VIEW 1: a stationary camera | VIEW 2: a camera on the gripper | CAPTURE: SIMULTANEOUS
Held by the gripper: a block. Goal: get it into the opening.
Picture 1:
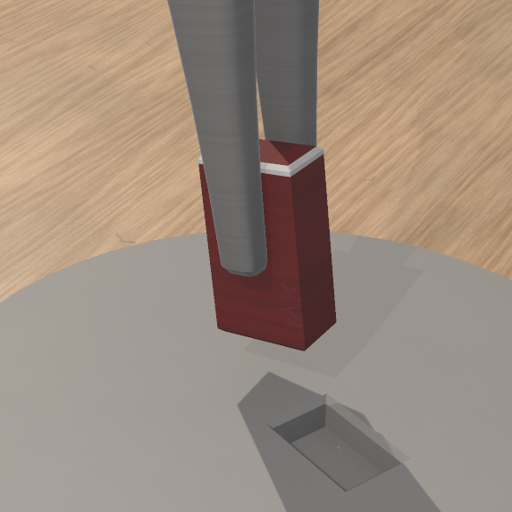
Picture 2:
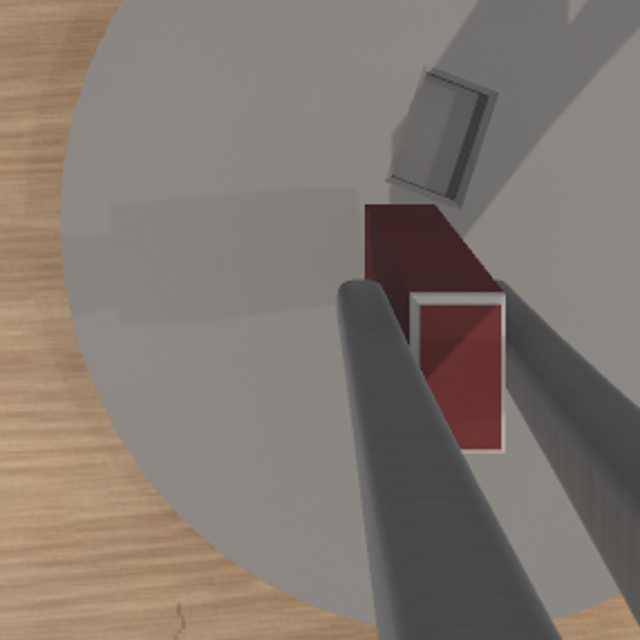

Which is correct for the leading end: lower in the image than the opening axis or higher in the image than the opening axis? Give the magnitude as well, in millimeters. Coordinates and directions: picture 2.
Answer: 18 mm lower

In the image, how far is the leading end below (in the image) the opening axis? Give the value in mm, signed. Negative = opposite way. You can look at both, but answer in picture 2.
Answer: 18

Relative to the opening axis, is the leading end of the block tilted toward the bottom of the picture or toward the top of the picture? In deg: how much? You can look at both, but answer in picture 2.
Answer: 7 degrees up

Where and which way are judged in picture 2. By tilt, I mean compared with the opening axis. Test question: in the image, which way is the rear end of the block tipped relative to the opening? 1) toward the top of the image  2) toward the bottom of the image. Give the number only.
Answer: 2

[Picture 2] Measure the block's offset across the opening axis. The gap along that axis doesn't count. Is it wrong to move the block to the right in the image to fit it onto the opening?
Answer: No

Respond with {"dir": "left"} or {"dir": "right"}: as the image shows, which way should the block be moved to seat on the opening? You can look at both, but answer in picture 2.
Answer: {"dir": "right"}

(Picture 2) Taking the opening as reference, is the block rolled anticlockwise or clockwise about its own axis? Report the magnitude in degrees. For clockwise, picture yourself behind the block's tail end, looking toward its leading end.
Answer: 21 degrees anticlockwise

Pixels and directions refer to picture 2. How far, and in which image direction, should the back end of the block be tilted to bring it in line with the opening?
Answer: 3° to the right

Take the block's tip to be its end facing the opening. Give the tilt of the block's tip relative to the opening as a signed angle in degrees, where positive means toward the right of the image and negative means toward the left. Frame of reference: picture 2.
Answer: +3°
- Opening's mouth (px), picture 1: (335, 440)
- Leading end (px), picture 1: (276, 329)
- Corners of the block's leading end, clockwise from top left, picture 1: (223, 330), (251, 308), (330, 327), (304, 351)
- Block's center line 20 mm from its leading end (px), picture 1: (267, 226)
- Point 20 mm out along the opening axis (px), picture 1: (338, 341)
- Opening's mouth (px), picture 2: (442, 136)
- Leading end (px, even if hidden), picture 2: (398, 260)
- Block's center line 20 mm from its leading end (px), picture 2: (430, 320)
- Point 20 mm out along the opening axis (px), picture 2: (484, 152)
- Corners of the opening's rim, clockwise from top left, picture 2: (428, 72), (491, 96), (456, 202), (392, 177)
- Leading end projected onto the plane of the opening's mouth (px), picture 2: (383, 245)
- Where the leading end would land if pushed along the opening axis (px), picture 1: (276, 372)

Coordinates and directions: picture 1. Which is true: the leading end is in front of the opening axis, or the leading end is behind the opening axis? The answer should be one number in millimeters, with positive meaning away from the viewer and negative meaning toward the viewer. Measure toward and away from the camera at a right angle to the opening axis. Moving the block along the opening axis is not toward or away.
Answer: 18
